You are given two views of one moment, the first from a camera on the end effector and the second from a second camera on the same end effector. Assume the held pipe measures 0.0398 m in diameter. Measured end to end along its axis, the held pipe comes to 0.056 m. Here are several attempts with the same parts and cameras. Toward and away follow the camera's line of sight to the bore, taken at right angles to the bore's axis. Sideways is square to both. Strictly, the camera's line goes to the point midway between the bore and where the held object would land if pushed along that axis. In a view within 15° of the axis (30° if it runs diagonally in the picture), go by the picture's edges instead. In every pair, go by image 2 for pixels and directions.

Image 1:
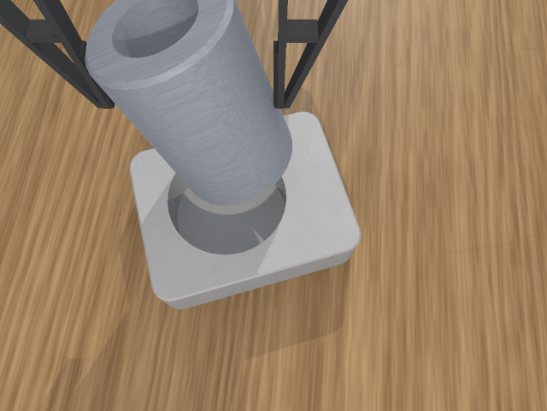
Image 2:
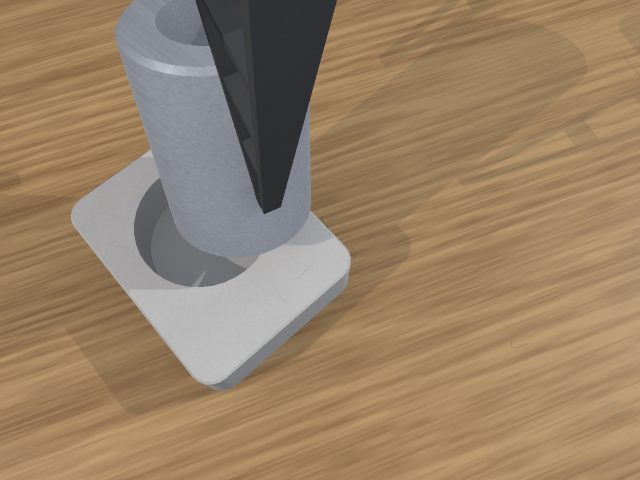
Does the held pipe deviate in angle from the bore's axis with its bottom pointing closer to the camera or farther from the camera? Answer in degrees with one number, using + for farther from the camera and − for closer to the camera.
-17
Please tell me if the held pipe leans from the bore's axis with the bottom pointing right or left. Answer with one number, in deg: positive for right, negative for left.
-7
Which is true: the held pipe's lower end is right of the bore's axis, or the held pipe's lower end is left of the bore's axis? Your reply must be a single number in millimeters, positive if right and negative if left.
12.6
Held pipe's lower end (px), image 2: (242, 202)

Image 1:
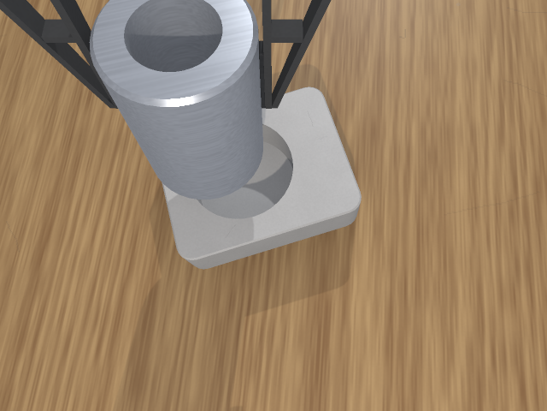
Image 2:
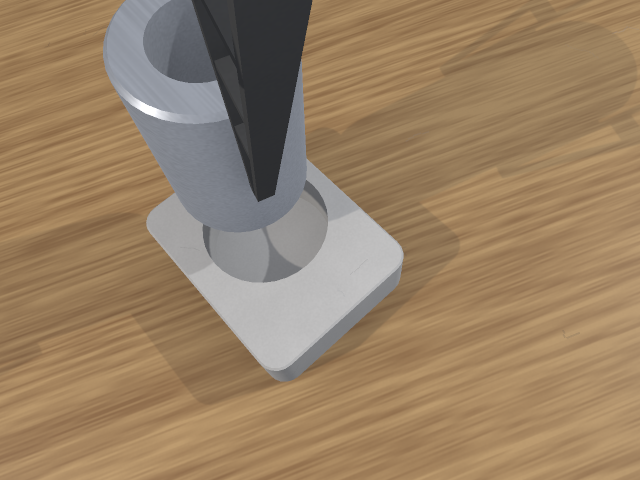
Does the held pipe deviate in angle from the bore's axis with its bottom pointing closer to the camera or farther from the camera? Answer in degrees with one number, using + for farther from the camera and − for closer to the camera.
5
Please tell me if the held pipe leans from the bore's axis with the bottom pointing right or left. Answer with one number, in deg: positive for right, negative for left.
-3
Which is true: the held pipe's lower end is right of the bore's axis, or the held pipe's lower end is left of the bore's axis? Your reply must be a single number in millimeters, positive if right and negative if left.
-0.9
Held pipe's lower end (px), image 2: (240, 170)

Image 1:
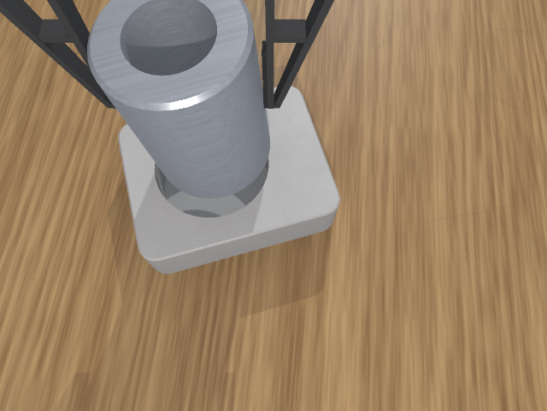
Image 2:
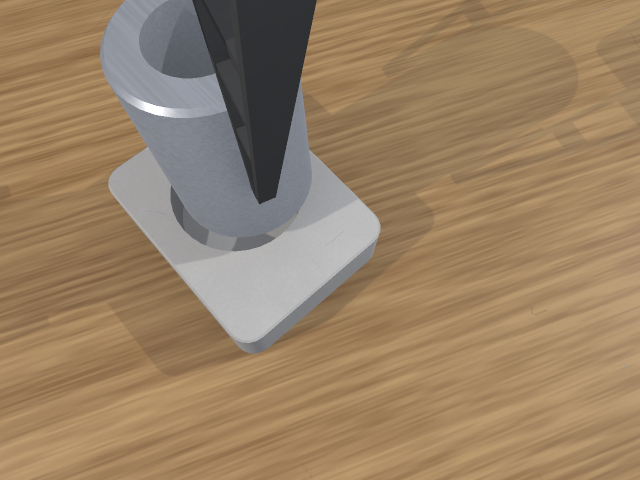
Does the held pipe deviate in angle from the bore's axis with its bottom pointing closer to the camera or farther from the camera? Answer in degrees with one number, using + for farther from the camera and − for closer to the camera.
-3
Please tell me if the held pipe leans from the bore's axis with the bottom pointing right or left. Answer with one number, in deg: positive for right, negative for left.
3
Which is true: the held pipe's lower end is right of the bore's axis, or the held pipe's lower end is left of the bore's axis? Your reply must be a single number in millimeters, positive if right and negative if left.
3.4
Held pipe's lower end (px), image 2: (245, 176)
